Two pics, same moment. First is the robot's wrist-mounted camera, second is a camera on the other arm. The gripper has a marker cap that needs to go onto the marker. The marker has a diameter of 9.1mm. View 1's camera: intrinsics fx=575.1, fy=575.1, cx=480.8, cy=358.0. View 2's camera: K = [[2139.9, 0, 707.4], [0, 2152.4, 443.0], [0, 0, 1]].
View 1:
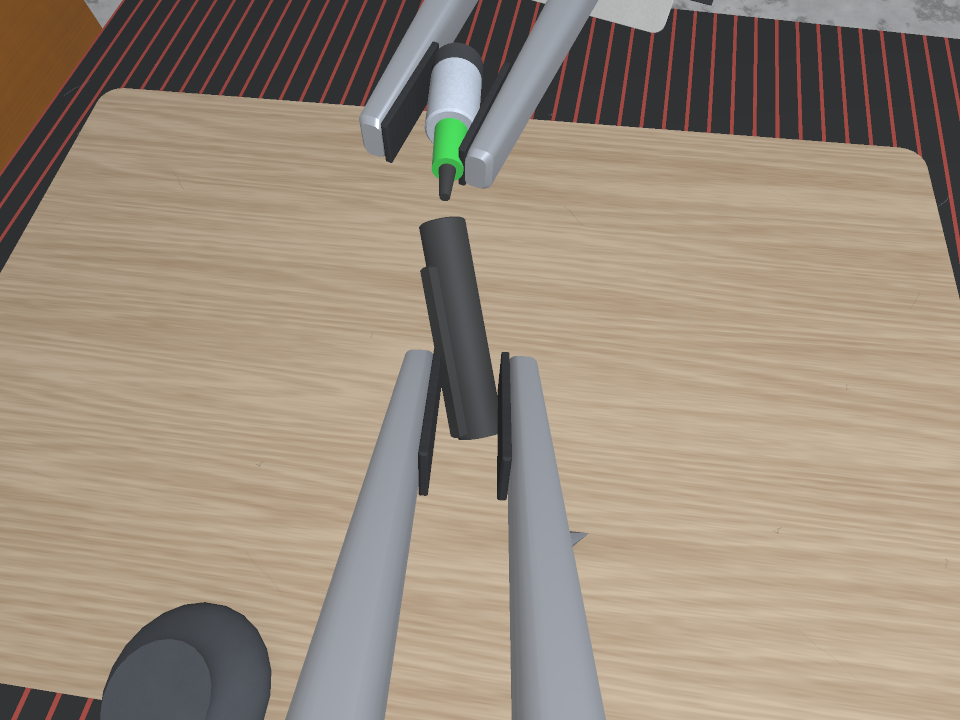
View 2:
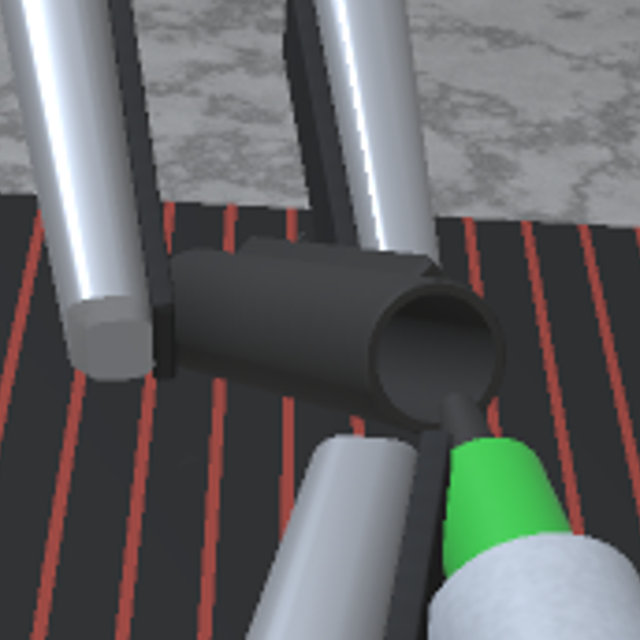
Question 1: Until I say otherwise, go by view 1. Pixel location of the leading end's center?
(442, 222)
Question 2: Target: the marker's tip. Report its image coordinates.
(444, 197)
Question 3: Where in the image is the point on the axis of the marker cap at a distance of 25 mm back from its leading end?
(460, 322)
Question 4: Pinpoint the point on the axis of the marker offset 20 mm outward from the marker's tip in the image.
(438, 263)
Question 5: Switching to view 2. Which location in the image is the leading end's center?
(437, 358)
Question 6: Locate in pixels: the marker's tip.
(457, 408)
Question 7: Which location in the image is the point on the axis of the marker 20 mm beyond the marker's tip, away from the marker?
(403, 260)
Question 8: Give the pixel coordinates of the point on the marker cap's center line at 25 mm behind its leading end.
(312, 332)
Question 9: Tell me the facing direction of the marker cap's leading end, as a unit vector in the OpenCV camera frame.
[0.52, 0.12, -0.84]
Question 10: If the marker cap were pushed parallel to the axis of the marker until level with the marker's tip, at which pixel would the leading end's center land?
(458, 416)
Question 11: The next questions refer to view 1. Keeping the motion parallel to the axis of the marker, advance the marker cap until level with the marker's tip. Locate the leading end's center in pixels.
(444, 199)
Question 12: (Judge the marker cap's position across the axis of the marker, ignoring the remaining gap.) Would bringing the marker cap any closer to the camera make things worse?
No
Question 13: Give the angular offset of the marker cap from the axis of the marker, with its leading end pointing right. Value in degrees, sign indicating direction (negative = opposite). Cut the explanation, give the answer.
-16
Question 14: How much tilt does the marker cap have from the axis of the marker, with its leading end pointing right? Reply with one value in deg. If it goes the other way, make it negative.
-16
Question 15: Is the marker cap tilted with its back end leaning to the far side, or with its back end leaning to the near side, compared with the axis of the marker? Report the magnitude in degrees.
26° to the far side
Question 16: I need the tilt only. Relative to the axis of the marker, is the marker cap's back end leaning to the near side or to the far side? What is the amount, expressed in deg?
26° to the far side
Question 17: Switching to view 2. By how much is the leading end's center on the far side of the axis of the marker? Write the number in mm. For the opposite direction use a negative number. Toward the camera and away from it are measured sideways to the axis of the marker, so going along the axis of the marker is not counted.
1
